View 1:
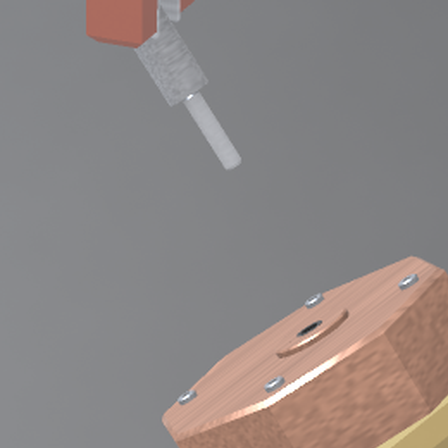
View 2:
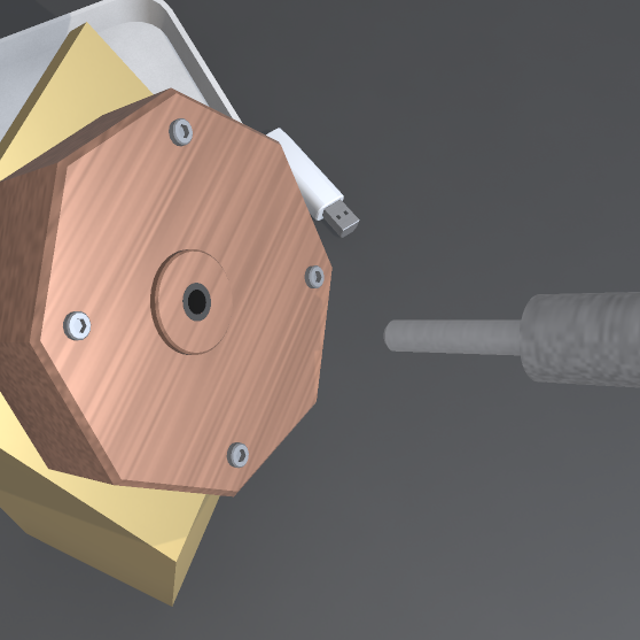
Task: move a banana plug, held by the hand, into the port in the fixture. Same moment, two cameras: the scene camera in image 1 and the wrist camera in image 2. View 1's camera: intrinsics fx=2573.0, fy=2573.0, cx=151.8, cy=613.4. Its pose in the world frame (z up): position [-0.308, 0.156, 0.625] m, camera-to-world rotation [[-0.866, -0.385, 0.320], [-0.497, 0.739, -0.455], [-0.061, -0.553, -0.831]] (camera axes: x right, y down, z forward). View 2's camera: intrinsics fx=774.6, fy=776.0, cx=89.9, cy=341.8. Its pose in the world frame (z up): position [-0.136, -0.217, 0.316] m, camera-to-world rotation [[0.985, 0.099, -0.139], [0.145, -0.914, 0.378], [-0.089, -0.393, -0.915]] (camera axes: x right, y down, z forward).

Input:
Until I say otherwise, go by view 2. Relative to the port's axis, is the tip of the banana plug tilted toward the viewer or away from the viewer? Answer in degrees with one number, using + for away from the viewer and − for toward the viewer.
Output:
-1.8
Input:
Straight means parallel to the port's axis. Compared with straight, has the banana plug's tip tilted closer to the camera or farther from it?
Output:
Closer to the camera.
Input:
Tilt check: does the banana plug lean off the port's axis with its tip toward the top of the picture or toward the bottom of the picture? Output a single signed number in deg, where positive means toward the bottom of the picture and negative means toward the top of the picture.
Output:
-1.4
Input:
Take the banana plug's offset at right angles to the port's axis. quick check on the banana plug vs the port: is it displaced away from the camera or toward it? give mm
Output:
toward the camera, 1.9 mm
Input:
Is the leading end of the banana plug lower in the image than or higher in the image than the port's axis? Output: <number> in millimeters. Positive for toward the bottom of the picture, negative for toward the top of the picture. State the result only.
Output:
5.9
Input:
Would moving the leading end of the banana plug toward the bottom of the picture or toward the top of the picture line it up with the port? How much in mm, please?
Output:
5.9 mm up
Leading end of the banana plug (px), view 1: (235, 166)
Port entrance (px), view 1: (309, 328)
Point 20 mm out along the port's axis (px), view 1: (261, 249)
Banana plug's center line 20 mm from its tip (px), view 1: (184, 86)
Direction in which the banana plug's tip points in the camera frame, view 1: [0.54, 0.81, 0.22]
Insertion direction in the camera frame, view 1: [0.53, 0.81, 0.25]
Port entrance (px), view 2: (196, 302)
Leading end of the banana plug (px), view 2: (389, 335)
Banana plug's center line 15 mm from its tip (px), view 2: (510, 337)
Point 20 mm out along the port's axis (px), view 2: (290, 296)
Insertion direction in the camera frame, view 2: [-0.58, 0.00, 0.81]
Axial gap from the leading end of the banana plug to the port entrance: 37.5 mm
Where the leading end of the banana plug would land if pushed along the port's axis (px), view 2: (189, 337)
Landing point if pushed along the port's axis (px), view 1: (324, 314)
